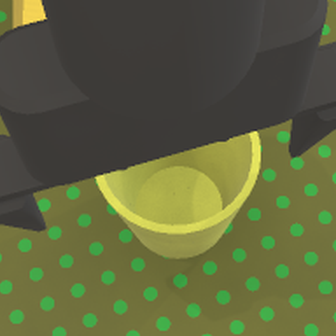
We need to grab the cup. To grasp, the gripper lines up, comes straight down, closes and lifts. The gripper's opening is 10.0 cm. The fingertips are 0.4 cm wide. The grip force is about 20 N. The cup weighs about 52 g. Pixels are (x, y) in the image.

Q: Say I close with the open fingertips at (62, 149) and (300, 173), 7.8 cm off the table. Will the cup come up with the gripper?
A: Yes.
